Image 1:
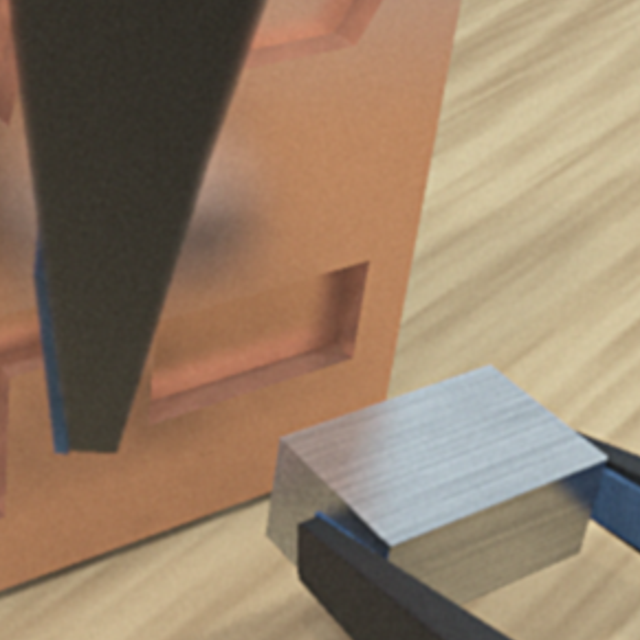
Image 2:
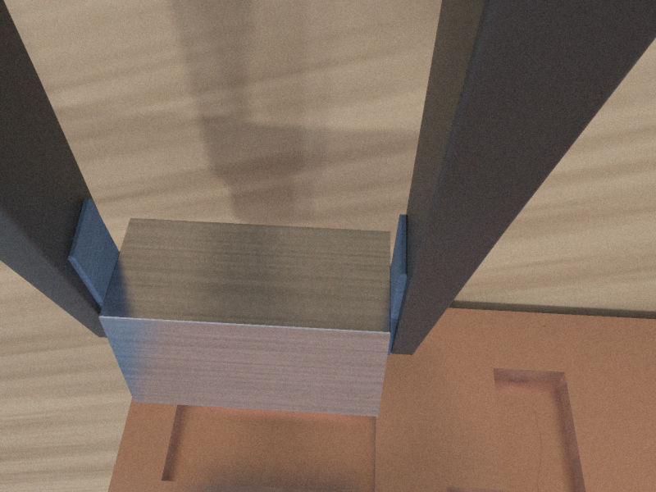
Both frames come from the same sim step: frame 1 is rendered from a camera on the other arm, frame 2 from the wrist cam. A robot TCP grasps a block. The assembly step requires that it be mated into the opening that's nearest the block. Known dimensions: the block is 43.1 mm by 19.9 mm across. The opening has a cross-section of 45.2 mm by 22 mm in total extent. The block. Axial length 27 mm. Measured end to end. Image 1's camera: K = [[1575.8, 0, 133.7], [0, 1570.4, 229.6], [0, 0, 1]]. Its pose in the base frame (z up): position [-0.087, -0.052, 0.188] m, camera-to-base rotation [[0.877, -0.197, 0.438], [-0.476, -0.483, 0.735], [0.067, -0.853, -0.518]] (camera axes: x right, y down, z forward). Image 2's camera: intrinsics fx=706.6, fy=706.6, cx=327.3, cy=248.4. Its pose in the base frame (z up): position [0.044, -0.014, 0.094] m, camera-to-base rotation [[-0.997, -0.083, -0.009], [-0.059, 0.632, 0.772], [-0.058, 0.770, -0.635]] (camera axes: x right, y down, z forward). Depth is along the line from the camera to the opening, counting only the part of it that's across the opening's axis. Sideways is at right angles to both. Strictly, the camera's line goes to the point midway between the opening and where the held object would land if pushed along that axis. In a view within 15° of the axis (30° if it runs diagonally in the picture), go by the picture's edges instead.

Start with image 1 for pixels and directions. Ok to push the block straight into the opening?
Yes. It's lined up and straight, so guide it straight in.
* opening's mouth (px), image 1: (260, 341)
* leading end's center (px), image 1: (379, 447)
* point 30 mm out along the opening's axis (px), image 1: (366, 437)
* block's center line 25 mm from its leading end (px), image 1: (483, 542)
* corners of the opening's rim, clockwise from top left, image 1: (157, 322), (369, 260), (352, 358), (148, 425)
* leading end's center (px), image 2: (262, 360)
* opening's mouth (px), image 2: (273, 438)
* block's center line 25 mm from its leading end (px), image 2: (253, 278)
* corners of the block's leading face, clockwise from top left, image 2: (158, 309), (379, 322), (378, 416), (134, 402)
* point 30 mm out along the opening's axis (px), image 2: (265, 369)
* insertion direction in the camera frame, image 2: [-0.01, 0.64, 0.77]
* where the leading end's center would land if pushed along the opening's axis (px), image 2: (271, 437)
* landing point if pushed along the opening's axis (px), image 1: (262, 341)
